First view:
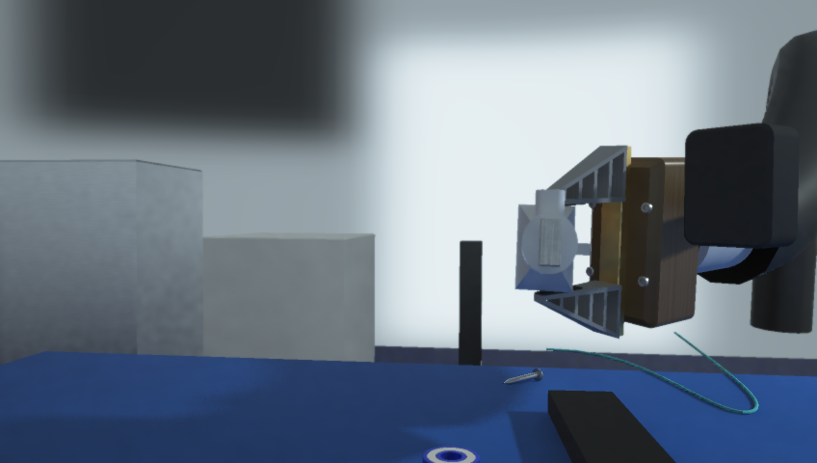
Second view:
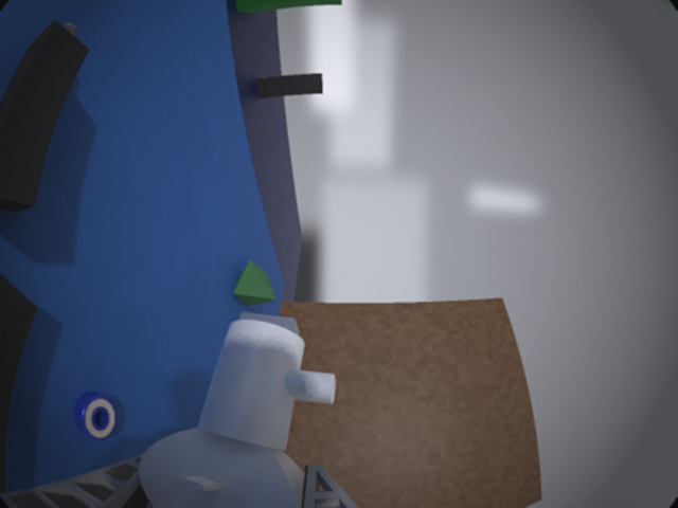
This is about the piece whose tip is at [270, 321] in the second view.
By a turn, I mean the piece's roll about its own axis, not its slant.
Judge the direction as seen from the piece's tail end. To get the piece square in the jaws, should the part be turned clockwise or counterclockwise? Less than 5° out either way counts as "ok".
ok
